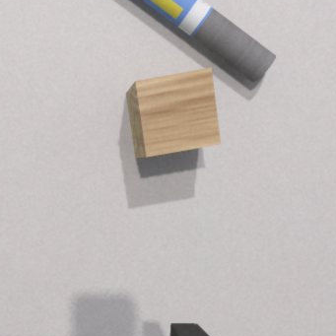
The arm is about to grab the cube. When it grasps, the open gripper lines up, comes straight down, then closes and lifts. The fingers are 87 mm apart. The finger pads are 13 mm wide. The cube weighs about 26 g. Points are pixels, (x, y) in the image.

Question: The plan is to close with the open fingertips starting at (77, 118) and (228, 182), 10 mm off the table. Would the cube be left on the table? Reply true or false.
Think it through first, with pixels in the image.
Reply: Way in: clear.
The fingers overlap it by 25 mm from their tips.
They meet a corner or a slope.
That's too steep for friction to hold.
Answer: true
